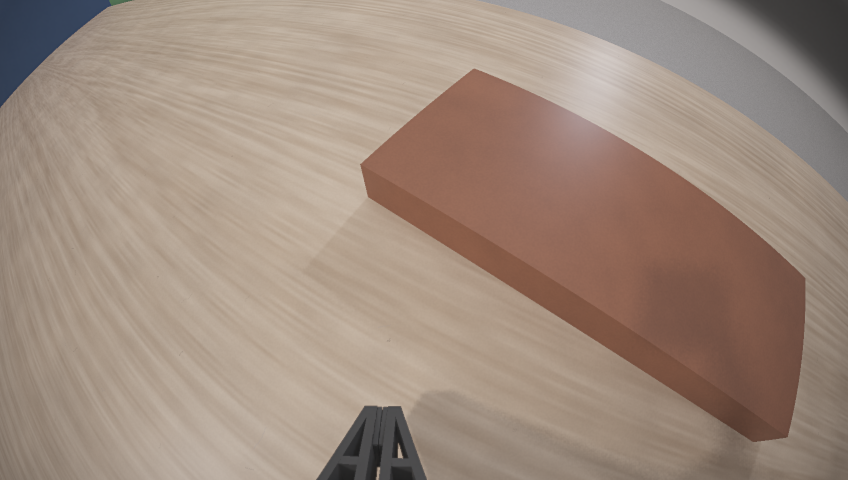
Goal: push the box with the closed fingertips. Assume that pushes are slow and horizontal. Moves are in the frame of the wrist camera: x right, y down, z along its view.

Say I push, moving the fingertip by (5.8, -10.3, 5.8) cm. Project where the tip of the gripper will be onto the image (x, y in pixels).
(525, 129)

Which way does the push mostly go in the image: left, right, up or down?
up

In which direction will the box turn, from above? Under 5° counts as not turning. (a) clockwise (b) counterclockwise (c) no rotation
a

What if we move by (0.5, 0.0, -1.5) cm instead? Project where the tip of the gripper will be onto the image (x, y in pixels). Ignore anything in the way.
(396, 446)
